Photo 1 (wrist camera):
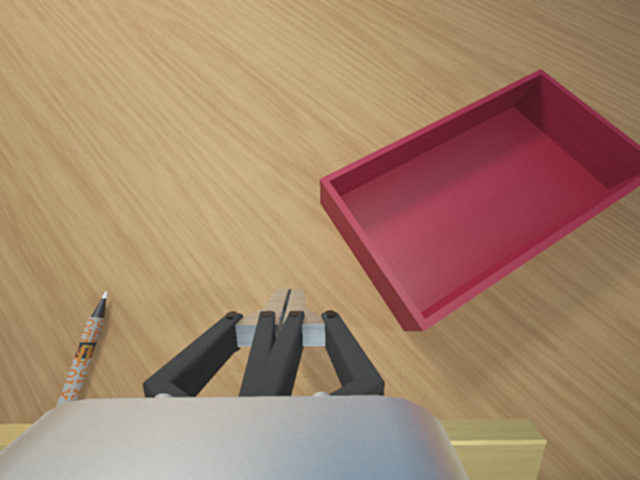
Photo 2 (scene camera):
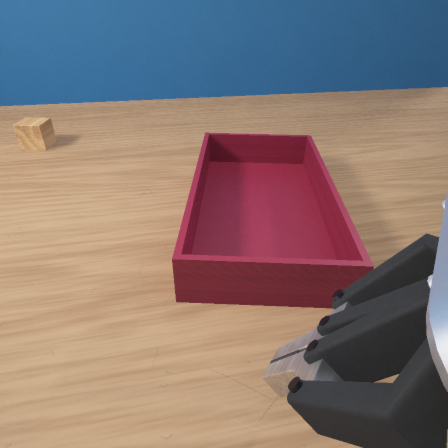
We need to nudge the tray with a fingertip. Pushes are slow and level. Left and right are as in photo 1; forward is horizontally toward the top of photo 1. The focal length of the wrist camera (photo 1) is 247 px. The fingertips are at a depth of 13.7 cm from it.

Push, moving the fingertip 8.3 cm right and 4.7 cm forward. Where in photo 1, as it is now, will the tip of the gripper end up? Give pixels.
[427, 219]

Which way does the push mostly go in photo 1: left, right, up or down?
right

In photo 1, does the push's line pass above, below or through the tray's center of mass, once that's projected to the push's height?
Through it

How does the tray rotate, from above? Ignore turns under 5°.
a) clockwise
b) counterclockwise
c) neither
c
